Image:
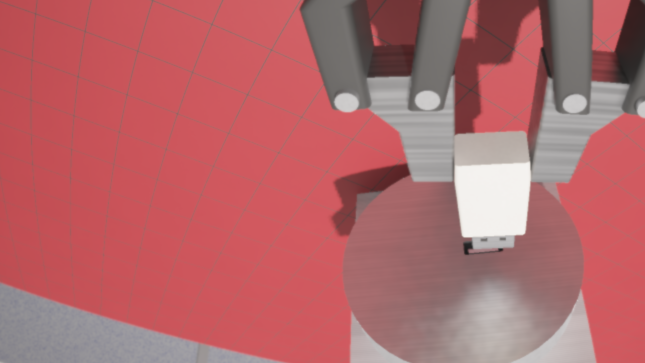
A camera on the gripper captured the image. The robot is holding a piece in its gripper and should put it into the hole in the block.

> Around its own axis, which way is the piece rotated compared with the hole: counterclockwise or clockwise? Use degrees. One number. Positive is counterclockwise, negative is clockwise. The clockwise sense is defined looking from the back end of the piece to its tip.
-4

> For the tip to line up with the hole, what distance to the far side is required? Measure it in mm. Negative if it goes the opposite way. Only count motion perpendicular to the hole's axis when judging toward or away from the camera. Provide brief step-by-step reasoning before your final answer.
Tip at x=493, y=241, hole at x=483, y=246
Gap along the axis ≈ 12.9 mm
Pushed straight in, it lands at x=492, y=263
Its miss has a component of 17.6 px to the near side
Scale that way ≈ 2.65 px/mm
Offset = 17.6 / 2.65 = 6.6 mm
=> 6.6

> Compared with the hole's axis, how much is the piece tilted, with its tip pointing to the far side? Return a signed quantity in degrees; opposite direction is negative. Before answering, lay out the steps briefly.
Tip at x=493, y=241
30 mm back along its center line: x=492, y=183
If it were straight, that would be at x=493, y=174
The difference has a component of 8.7 px to the near side
At about 3.13 px/mm, that's 8.7 / 3.13 = 2.8 mm
Its back end leans asin(2.8 / 30) = 5° that way, so its tip points to the far side
=> 5

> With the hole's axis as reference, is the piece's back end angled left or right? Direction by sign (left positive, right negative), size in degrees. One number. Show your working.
Tip at x=493, y=241
30 mm back along its center line: x=492, y=183
If it were straight, that would be at x=493, y=174
The difference has a component of 1.4 px left
At about 4.13 px/mm, that's 1.4 / 4.13 = 0.3 mm
Its back end leans asin(0.3 / 30) = 1° that way, so its tip points right
=> 1
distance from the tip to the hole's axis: 7.3 mm
